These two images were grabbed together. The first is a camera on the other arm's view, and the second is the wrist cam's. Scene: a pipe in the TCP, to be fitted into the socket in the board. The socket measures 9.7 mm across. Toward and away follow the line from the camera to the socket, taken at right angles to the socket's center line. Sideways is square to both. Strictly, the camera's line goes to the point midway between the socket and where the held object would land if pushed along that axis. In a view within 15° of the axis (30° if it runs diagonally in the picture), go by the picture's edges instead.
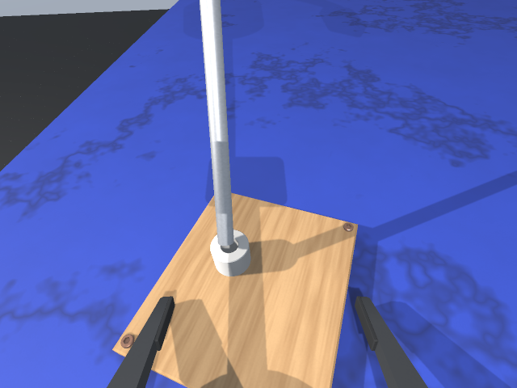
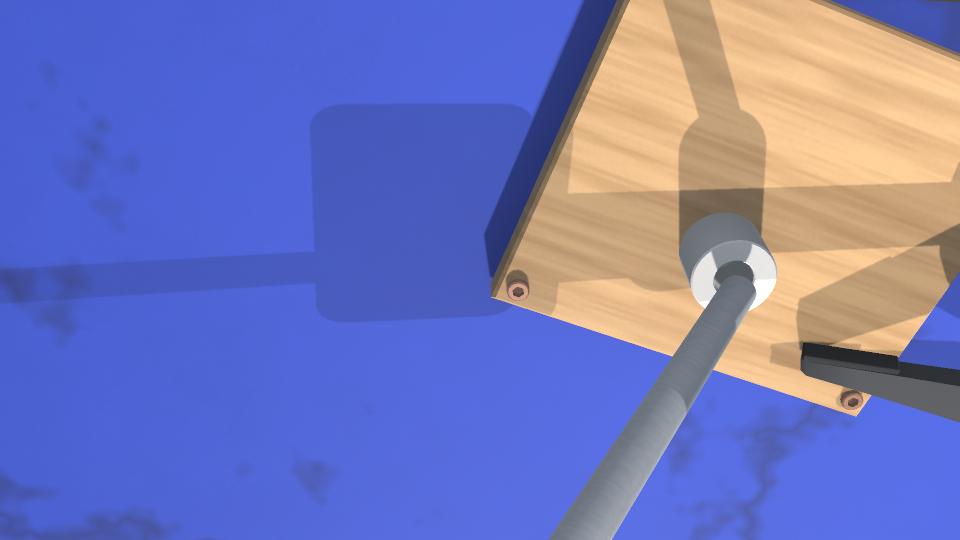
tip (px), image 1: [225, 241]
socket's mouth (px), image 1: [229, 244]
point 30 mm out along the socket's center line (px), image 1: [221, 208]
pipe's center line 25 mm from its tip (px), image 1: [223, 197]
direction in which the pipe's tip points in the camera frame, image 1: [0.02, 0.95, 0.30]
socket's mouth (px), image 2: [734, 279]
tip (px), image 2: [738, 291]
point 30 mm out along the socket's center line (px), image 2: [766, 347]
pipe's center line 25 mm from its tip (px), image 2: [707, 339]
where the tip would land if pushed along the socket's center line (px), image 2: [735, 284]
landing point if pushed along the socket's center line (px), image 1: [226, 245]
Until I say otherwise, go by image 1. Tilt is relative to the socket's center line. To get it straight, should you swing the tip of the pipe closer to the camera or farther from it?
farther
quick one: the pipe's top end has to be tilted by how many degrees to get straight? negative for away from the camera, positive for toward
+27.9°
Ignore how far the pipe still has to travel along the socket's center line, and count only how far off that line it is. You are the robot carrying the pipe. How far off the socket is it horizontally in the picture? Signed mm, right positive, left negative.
-1.5 mm
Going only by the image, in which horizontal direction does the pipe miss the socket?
Leftward
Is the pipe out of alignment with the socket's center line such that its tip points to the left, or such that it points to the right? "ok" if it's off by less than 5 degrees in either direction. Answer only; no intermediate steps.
left
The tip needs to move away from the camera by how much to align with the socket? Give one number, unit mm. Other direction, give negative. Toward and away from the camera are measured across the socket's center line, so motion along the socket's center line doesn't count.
0.0
